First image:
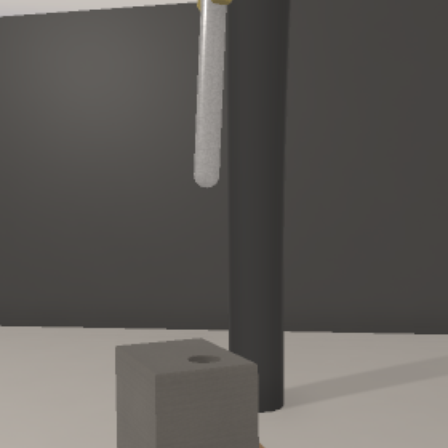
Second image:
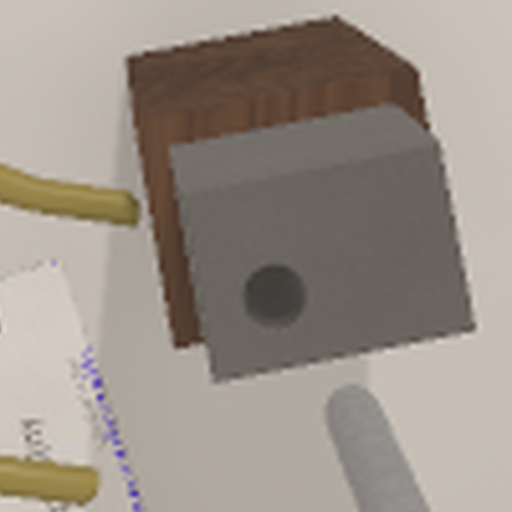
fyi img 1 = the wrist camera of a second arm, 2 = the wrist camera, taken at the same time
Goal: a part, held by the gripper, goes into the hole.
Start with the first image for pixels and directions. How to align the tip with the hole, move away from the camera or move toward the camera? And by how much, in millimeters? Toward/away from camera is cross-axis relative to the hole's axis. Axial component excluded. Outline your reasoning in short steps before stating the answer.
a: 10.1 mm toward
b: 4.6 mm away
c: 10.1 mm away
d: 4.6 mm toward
The first image: tip at (206, 187), hole at (204, 358)
The second image: tip at (349, 405), hole at (274, 297)
Let g be the gap along the axis, d the offset away from the first image's camera, and s the offset to the right in the first image
s ≈ 1.0 mm
In the first image it looks 43.9 mm out along the axis: 0.98 g + 0.22 d = 43.9
In the second image it looks 3.3 mm across the axis (right is positive): 0.83 d - 0.55 s = 3.3
Solving: g = 43.8 mm, d = 4.6 mm
Answer: d
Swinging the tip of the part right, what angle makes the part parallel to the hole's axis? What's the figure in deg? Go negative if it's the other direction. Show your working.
Tip at (206, 187)
30 mm back along its center line: (210, 71)
If it were straight, that would be at (204, 71)
The difference has a component of 6.6 px right
At about 3.86 px/mm, that's 6.6 / 3.86 = 1.7 mm
Its tail end leans asin(1.7 / 30) = 3° that way, so its tip points left
Answer: +3
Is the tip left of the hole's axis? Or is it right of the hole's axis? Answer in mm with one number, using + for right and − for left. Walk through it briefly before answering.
Tip at (206, 187), hole at (204, 358)
Gap along the axis ≈ 44.0 mm
Pushed straight in, it lands at (208, 354)
Its miss has a component of 3.9 px right
Scale that way ≈ 3.85 px/mm
Offset = 3.9 / 3.85 = 1.0 mm
Answer: +1.0
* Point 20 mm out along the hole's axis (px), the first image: (203, 281)
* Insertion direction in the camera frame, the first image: [0.02, 1.00, 0.04]
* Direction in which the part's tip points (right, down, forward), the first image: [-0.04, 1.00, 0.02]
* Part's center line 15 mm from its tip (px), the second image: (370, 455)
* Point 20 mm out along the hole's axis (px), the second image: (289, 334)
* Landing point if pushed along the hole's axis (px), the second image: (305, 311)
